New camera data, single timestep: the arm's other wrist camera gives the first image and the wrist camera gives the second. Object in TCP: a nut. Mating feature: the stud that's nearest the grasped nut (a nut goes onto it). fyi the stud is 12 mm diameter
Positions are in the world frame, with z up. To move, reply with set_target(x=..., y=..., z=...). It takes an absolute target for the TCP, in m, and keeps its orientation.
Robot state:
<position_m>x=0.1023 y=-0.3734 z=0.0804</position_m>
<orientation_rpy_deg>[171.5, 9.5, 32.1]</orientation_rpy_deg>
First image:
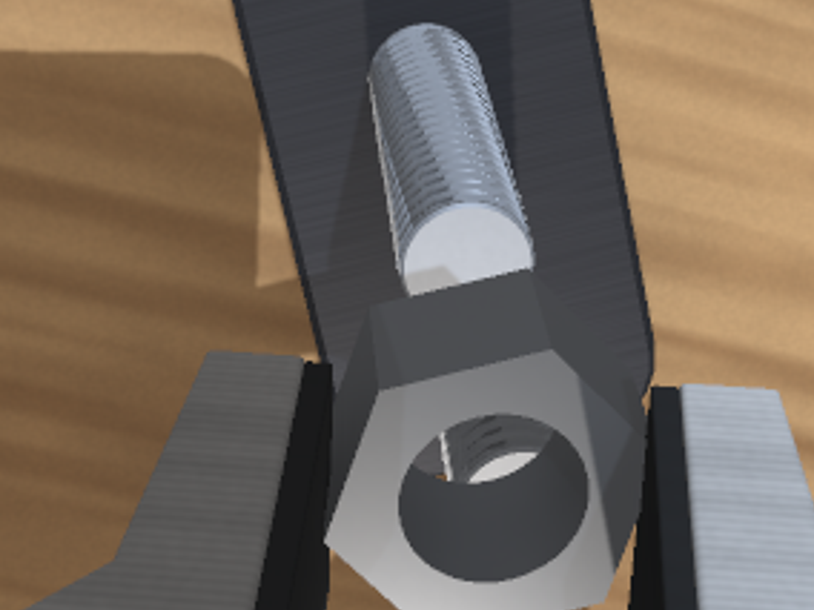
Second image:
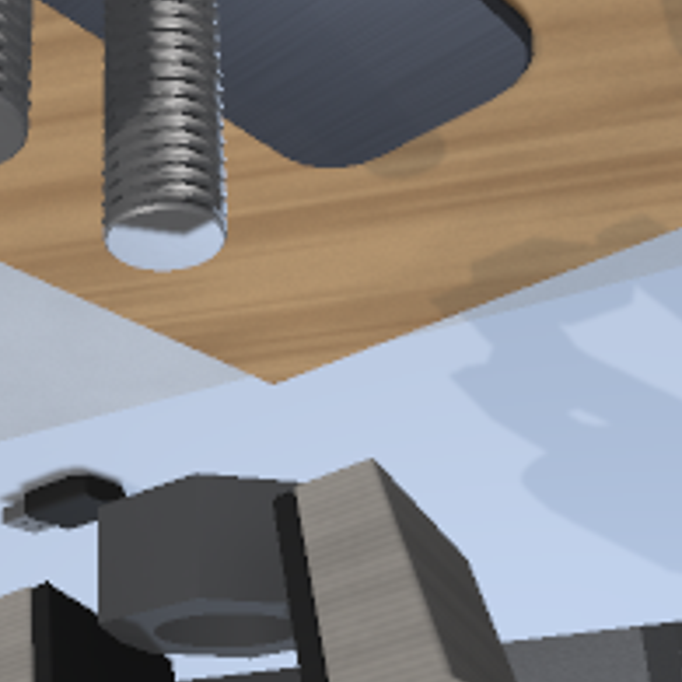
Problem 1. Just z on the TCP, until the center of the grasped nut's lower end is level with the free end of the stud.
set_target(x=0.1023, y=-0.3734, z=0.0542)
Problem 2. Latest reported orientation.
[171.5, 9.5, 32.1]
